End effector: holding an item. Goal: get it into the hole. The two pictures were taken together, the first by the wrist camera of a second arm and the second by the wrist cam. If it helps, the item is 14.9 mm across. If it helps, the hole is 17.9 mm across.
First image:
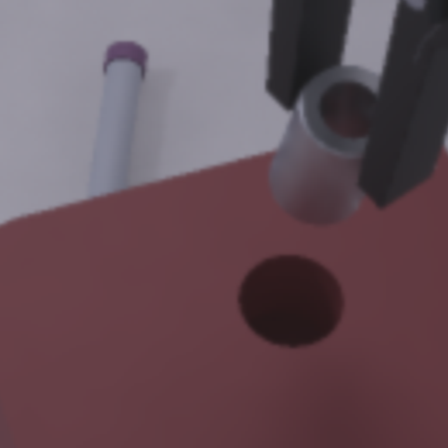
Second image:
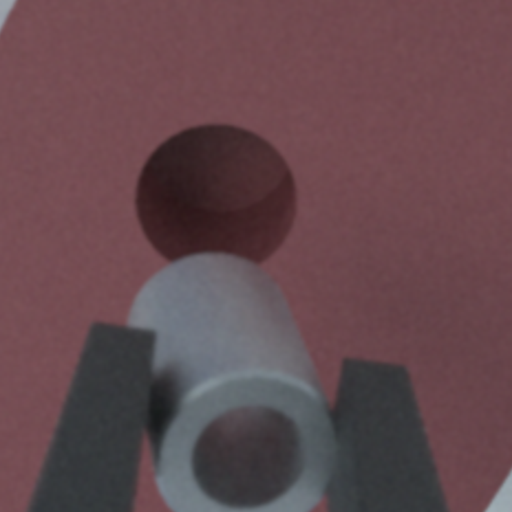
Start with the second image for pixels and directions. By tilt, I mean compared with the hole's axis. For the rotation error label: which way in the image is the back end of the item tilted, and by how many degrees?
Right, 9°
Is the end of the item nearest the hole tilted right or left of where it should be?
left
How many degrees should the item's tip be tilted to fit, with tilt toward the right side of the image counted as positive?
9°
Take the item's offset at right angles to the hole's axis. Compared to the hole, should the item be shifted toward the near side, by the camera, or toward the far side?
Toward the far side, 1 mm.
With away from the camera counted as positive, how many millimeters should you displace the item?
1 mm
